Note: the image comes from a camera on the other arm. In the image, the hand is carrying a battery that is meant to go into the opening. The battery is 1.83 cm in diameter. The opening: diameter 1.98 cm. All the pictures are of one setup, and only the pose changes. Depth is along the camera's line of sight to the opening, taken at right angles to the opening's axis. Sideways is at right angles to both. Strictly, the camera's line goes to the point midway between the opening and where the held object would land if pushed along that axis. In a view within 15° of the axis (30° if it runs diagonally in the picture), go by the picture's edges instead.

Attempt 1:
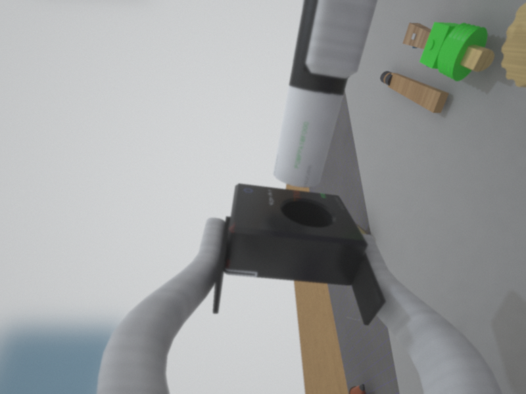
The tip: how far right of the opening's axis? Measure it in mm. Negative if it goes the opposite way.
-7.4
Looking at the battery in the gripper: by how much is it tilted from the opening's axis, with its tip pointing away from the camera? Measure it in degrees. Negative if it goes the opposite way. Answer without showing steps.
0
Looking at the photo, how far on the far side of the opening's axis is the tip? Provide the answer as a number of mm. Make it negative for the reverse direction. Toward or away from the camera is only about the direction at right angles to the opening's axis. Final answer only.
5.0
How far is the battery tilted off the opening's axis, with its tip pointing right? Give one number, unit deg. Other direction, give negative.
0
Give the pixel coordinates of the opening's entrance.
(307, 211)
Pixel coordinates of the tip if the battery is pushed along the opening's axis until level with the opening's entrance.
(290, 201)
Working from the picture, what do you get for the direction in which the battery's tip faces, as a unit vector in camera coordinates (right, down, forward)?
[-0.15, 0.88, 0.46]

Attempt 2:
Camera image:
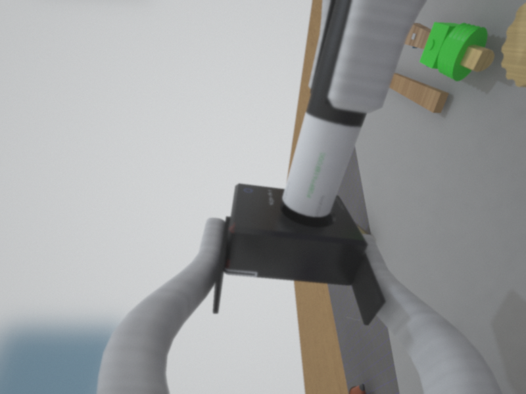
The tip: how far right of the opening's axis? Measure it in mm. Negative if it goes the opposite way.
-1.2
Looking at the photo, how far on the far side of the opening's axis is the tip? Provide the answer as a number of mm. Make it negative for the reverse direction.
-1.5
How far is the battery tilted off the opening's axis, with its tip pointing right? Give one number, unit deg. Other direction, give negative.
-3
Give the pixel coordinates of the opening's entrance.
(307, 211)
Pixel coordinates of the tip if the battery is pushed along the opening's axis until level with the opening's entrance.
(304, 212)
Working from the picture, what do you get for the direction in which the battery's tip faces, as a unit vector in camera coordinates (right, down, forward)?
[-0.20, 0.87, 0.46]

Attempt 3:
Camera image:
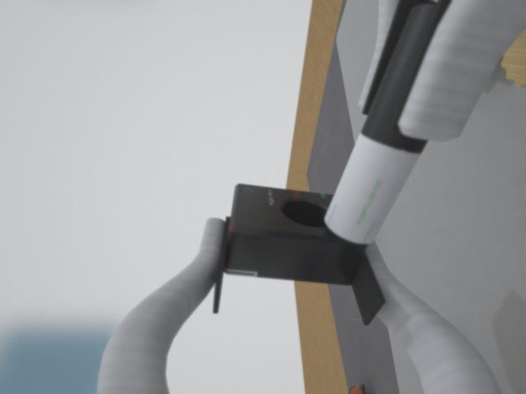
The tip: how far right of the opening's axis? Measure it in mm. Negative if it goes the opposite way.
16.0
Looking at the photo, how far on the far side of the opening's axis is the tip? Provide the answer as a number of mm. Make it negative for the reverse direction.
-4.5
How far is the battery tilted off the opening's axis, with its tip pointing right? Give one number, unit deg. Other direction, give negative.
-5
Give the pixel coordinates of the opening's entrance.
(307, 211)
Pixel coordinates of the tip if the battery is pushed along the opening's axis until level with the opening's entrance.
(348, 230)
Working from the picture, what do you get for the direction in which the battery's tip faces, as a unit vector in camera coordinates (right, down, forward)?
[-0.24, 0.86, 0.45]

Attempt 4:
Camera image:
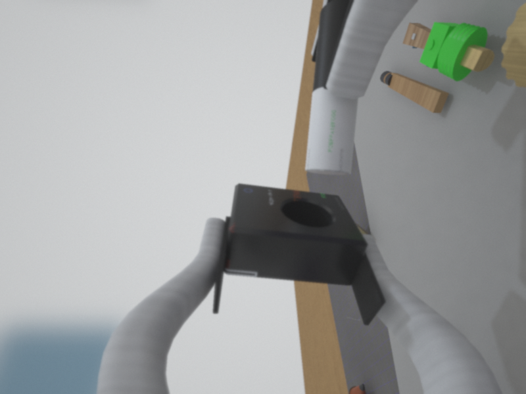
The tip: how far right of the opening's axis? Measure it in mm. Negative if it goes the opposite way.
3.5
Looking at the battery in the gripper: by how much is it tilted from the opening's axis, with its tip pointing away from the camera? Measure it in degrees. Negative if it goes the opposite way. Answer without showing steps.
-25
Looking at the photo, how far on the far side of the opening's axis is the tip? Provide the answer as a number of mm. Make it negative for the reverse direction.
14.9
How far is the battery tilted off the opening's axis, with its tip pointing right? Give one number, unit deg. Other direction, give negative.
10
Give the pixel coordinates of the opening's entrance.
(307, 211)
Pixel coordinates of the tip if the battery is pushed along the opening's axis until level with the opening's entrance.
(320, 197)
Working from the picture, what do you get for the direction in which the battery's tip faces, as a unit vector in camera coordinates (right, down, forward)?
[-0.09, 1.00, 0.02]

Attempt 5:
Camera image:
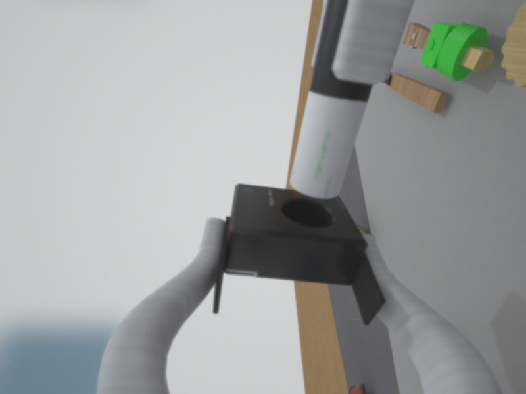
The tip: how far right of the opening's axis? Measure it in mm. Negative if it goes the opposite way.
0.0
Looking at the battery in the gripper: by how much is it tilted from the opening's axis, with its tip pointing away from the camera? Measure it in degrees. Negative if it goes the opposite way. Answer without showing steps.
0
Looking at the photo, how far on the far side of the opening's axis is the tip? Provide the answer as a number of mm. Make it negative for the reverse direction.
0.0
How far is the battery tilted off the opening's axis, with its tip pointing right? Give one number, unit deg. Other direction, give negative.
0
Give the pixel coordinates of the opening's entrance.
(307, 211)
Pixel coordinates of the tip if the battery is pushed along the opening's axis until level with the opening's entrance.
(307, 211)
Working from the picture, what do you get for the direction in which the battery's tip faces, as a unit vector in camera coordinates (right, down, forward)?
[-0.15, 0.88, 0.46]
